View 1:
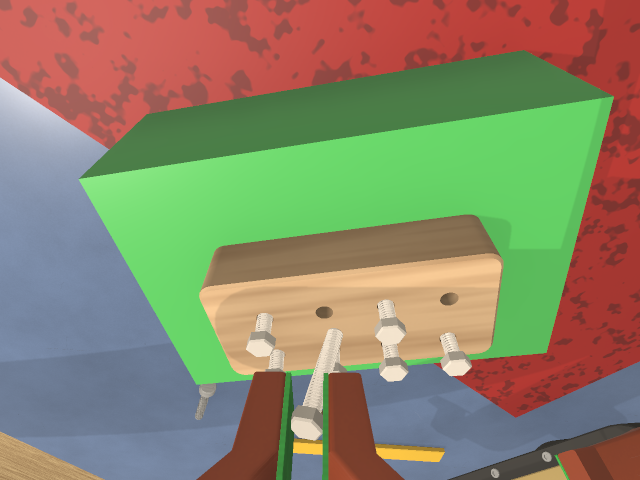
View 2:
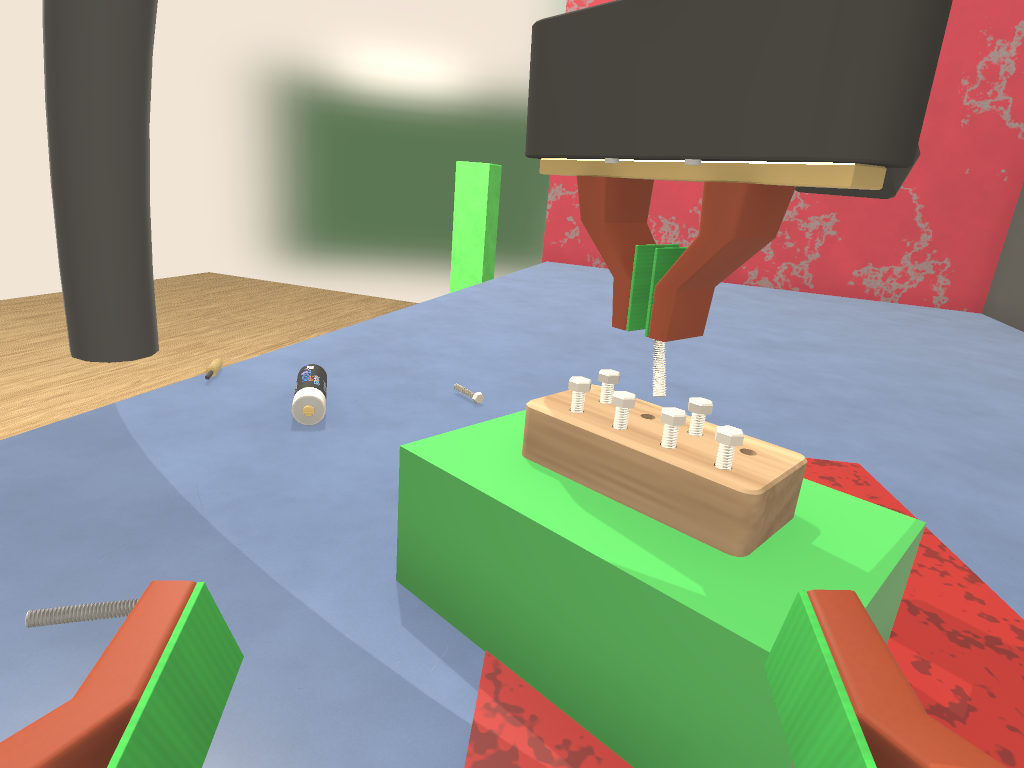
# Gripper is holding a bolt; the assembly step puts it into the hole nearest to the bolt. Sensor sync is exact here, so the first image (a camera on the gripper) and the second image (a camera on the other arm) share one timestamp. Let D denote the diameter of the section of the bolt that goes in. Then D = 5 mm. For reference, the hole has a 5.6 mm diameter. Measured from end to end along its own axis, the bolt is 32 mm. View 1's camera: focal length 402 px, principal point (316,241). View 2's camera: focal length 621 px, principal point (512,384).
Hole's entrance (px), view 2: (648,416)

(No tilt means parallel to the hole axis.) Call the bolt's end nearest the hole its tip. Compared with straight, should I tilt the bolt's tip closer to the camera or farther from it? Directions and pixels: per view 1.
Closer to the camera.
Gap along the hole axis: 9.0 mm
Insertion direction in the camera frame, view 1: [0.01, -0.59, 0.81]
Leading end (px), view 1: (335,333)
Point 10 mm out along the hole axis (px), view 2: (652,391)
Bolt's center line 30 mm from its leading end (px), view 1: (307,422)
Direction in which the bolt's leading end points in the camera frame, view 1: [0.26, -0.52, 0.81]

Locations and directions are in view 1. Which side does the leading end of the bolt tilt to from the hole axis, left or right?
Right

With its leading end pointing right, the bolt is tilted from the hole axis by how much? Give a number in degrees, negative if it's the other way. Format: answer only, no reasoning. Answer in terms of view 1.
14
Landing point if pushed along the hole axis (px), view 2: (655,419)
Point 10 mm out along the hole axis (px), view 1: (324,337)
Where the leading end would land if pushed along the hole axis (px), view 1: (334,311)
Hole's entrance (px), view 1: (324,312)
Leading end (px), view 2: (659,396)

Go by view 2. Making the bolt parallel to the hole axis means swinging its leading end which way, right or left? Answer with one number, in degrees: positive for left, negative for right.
9
